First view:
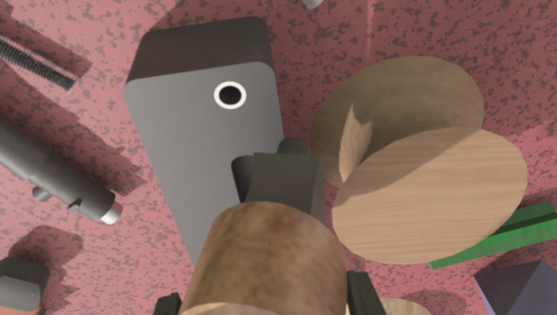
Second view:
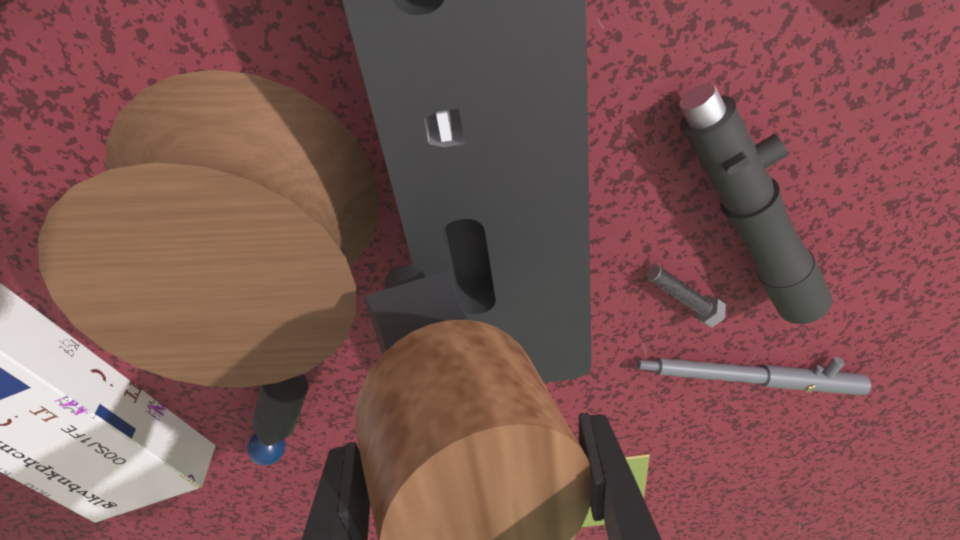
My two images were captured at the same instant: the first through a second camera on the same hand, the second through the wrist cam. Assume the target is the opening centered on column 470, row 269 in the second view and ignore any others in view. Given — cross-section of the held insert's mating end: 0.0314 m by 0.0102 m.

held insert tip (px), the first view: (297, 170)
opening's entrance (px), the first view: (251, 189)
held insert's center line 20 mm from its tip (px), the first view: (287, 217)
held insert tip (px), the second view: (411, 311)
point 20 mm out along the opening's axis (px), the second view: (475, 325)
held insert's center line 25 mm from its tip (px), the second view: (437, 378)
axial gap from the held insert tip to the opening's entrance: 3.2 mm
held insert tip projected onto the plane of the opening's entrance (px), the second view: (412, 303)
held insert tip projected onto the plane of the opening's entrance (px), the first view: (296, 164)
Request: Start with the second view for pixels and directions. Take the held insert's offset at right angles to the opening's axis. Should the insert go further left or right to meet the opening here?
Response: right
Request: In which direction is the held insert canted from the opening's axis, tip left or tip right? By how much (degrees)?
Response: 15° left
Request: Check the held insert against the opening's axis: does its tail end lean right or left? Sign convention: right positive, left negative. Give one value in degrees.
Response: +15
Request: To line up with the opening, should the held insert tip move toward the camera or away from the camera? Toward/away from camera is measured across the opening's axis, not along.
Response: toward
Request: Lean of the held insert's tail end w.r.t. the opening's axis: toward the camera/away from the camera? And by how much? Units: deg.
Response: 5° toward
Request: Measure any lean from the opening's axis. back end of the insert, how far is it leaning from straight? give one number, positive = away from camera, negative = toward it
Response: -5°
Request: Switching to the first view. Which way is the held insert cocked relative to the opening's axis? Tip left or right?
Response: right
